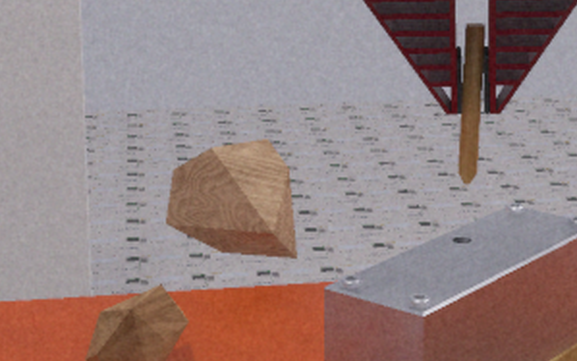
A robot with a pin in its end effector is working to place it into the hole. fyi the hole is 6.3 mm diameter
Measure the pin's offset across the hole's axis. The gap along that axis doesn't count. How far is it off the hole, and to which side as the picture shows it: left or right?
1.2 mm to the right
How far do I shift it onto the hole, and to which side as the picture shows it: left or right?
1.2 mm to the left
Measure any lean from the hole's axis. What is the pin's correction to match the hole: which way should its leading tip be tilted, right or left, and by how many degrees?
Right, 2 degrees
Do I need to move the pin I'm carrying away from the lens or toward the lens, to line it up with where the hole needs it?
I need to move it away from the lens.
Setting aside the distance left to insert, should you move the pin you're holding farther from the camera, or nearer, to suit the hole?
Farther
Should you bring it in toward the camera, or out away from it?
Out away from it
